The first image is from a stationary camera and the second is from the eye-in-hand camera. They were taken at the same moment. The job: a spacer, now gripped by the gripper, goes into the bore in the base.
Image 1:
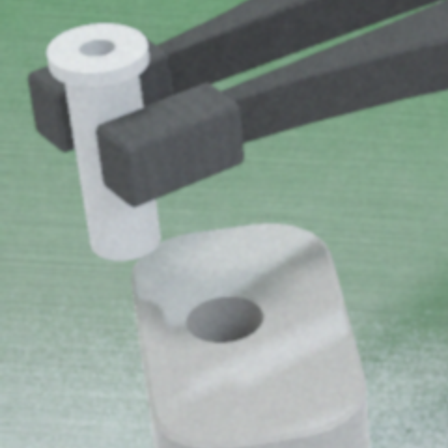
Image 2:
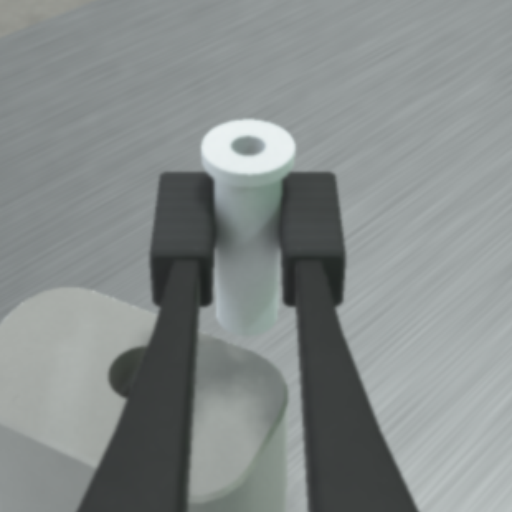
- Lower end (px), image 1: [125, 240]
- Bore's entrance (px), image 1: [225, 319]
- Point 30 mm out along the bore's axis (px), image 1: [203, 124]
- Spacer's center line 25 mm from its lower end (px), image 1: [101, 75]
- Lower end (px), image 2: [247, 313]
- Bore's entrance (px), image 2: [143, 372]
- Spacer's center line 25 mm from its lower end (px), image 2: [248, 170]
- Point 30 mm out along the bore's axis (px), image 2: [127, 204]
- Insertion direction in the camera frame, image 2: [0.01, 0.86, 0.51]
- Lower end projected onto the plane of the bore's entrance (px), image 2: [247, 346]
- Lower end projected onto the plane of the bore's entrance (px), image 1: [131, 281]
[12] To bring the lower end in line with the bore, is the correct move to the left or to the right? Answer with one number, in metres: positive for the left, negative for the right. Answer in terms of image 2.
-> 0.0151
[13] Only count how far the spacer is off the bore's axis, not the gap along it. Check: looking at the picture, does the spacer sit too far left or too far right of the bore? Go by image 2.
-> Too far right
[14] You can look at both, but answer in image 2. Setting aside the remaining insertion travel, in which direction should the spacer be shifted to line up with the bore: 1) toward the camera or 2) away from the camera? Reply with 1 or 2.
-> 1
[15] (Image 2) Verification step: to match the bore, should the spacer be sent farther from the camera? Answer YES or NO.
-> NO
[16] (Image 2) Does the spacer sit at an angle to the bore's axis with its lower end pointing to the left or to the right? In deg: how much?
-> Left, 1 deg
